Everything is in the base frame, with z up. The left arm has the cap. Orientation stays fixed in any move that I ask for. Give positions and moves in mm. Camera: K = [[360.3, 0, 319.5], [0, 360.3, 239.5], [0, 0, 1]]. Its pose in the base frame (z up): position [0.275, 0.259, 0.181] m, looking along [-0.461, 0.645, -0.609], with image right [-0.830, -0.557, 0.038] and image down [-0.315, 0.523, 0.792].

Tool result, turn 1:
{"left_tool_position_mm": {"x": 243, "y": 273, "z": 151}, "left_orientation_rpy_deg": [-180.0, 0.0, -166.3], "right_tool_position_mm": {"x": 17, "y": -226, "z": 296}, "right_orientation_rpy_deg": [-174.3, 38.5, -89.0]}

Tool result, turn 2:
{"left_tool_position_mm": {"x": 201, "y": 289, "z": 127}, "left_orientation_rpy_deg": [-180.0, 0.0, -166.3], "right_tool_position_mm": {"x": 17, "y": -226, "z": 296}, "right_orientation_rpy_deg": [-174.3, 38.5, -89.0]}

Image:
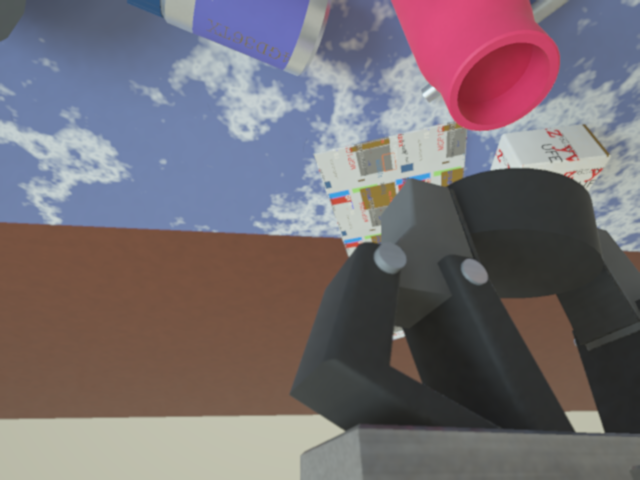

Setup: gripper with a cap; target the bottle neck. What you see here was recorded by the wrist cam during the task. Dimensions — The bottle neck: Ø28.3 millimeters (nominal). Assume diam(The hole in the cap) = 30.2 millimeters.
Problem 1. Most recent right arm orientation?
[-174.3, 38.5, -89.0]
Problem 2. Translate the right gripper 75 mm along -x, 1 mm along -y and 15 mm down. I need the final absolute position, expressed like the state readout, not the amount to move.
{"x": -58, "y": -227, "z": 281}
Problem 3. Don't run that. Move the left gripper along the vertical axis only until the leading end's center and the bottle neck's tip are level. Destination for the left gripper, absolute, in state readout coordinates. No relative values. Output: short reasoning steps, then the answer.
Now at {"x": 201, "y": 289, "z": 127}
Move by {"x": 0, "y": 0, "z": -32}
x: 201 + 0 = 201
y: 289 + 0 = 289
z: 127 - 32 = 95
=> {"x": 201, "y": 289, "z": 95}
